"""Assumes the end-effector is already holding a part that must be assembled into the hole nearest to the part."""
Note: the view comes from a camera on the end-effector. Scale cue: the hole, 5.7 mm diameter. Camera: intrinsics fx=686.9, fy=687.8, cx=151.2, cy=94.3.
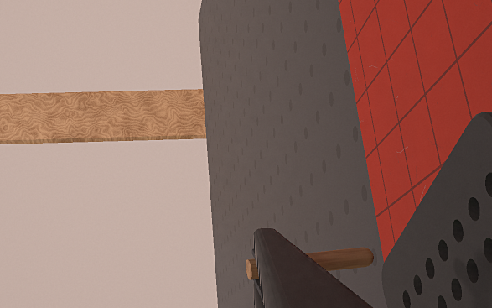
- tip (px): (372, 256)
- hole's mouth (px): (443, 250)
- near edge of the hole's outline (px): (448, 250)
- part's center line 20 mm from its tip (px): (299, 264)
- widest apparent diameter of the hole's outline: 22 px
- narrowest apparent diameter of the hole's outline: 9 px
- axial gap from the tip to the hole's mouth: 19 mm
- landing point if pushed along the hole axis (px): (445, 253)
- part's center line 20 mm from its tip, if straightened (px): (296, 258)
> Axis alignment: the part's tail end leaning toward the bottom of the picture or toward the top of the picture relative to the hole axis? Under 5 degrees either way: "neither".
neither
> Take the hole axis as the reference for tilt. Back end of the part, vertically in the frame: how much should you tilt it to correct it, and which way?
4°, up
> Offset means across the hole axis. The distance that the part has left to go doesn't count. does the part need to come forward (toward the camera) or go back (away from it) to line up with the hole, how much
back, 1 mm
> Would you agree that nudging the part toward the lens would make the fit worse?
Yes
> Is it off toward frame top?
No
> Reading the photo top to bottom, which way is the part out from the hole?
Toward the bottom
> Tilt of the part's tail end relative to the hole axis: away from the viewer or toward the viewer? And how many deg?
toward, 6 degrees
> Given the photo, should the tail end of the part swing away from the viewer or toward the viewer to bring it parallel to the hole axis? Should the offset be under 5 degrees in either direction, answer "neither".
away
